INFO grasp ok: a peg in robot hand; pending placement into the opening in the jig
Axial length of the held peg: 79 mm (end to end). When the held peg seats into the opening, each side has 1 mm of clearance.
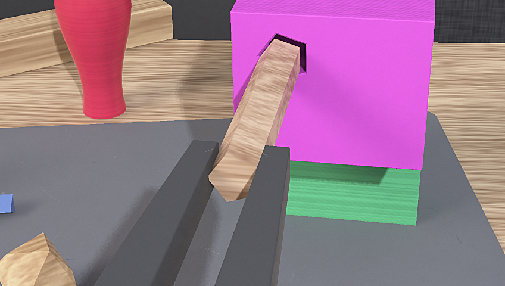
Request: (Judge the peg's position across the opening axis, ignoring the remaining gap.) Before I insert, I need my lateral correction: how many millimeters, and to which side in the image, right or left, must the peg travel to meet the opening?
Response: 1 mm, right
